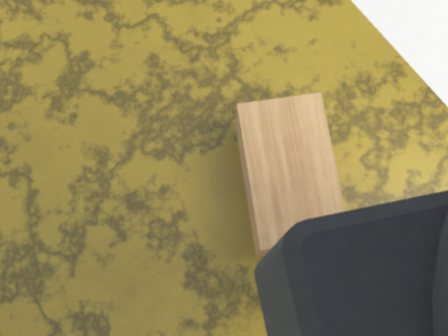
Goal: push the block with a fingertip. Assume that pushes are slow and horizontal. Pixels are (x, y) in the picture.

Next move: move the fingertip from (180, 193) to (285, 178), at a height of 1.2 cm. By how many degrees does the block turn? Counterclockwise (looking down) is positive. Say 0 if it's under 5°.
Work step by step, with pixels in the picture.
In the picture, it goes mostly right.
The center of mass is at (287, 177).
The push's line passes through the center of mass.
Pushing right, through the center of mass, slides it with almost no turn.
Answer: 0
